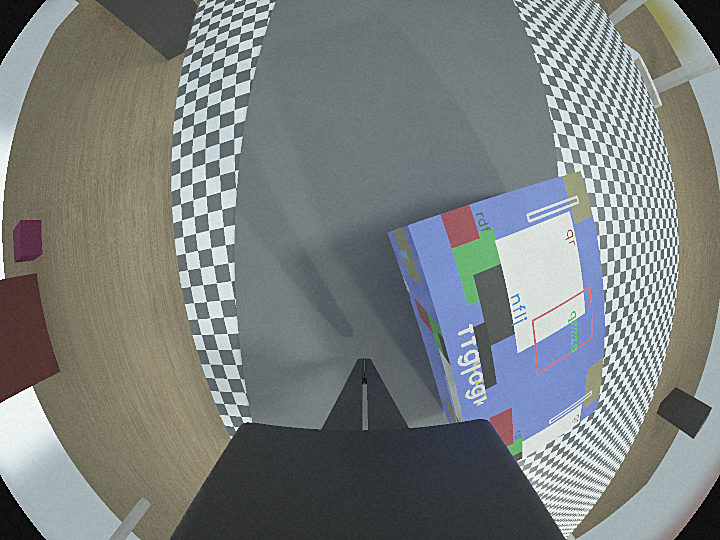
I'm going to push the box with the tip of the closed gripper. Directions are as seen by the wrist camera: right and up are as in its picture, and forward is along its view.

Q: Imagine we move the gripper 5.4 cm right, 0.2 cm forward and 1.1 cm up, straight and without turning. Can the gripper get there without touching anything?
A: No.
